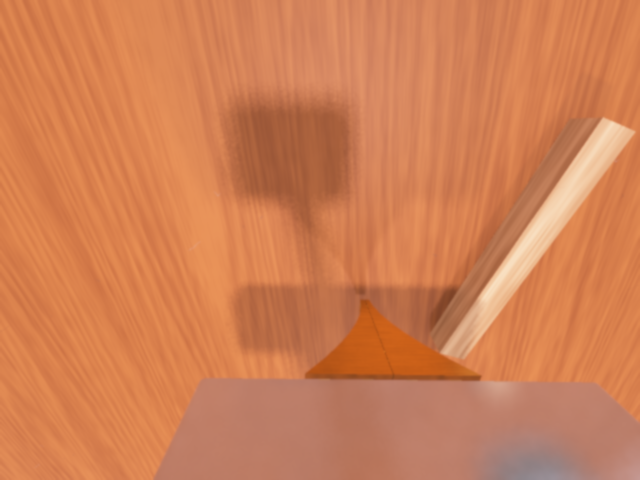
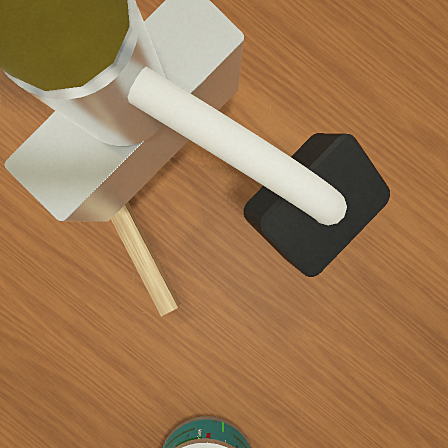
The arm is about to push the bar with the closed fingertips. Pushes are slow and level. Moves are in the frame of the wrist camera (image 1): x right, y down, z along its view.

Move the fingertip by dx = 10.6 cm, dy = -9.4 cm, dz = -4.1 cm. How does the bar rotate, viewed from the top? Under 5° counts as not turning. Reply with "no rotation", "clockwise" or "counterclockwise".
clockwise

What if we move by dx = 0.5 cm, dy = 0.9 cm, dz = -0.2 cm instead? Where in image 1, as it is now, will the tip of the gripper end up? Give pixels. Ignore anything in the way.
(372, 319)

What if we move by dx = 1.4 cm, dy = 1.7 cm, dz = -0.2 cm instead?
(389, 334)
